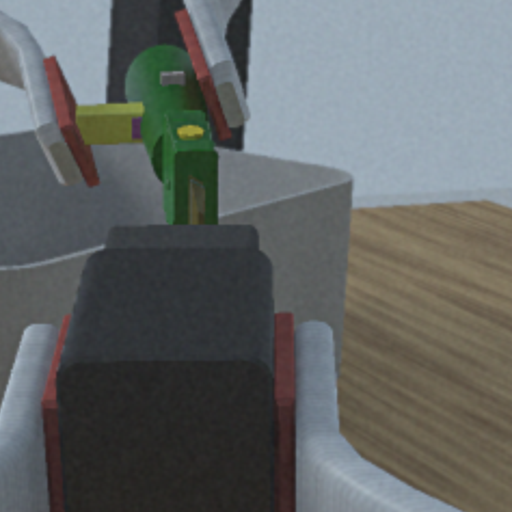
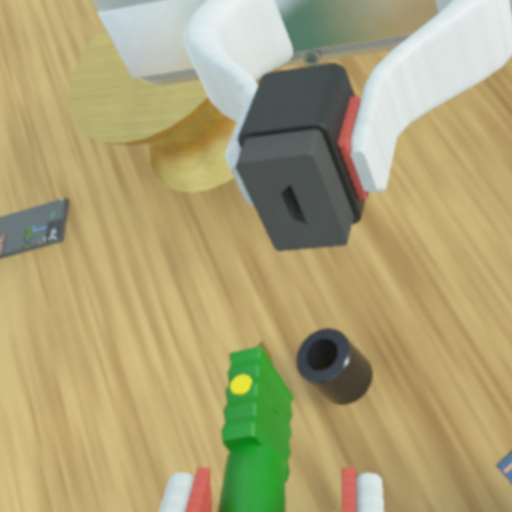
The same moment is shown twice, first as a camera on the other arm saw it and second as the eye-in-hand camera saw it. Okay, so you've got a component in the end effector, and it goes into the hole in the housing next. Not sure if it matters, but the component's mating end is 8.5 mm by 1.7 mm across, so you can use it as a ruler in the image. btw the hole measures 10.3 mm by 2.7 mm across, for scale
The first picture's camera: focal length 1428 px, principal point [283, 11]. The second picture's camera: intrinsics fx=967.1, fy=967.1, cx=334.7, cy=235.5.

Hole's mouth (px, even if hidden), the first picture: [186, 324]
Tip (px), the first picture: [201, 225]
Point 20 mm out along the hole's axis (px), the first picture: [196, 231]
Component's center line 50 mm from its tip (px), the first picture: [164, 89]
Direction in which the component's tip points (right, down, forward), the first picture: [0.17, 0.29, -0.94]
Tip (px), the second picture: [264, 347]
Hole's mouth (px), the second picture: [292, 205]
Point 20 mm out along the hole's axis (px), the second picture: [268, 285]
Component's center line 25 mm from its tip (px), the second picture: [254, 480]
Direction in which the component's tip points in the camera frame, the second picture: [0.01, -0.71, 0.70]
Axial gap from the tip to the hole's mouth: 29.9 mm
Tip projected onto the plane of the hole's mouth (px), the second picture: [300, 222]
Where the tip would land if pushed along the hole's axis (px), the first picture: [186, 361]
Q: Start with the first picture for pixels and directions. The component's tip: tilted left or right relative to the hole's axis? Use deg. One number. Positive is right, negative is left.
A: +9
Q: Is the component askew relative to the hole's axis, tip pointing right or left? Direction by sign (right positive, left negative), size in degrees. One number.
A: +9
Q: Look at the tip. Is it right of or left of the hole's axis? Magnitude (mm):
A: Right, 0.5 mm
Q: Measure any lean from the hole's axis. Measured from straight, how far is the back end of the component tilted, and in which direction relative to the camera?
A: 4°, away from the camera
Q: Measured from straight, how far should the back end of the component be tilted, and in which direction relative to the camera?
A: 4°, toward the camera
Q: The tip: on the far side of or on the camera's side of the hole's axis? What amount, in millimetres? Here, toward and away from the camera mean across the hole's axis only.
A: Far side, 4.5 mm
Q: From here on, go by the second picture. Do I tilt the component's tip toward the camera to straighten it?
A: Yes.
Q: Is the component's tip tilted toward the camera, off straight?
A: No.
